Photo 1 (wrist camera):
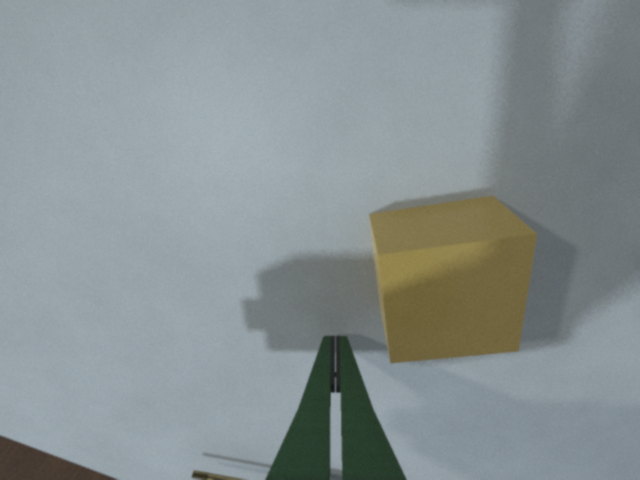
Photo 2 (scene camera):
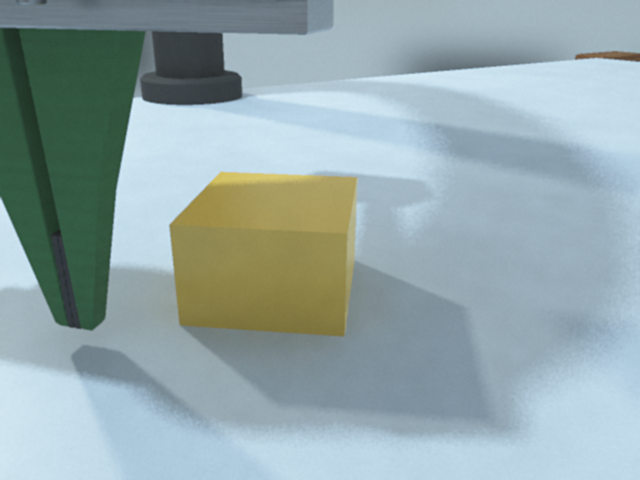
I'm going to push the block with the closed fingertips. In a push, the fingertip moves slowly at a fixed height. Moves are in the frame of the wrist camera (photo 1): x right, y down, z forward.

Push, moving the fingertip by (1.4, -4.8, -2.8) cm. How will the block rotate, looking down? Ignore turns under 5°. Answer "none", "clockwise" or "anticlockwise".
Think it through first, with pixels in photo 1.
The push goes from (335, 339) to (375, 235).
In photo 1, it goes mostly up.
The center of mass is at (441, 280). Projected to the push's height, it's at (433, 265).
The push's line passes left of the center of mass.
Pushing up, left of the center of mass, turns it clockwise.
Answer: clockwise

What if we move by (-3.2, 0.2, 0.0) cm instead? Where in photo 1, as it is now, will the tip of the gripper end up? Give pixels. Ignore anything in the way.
(267, 343)
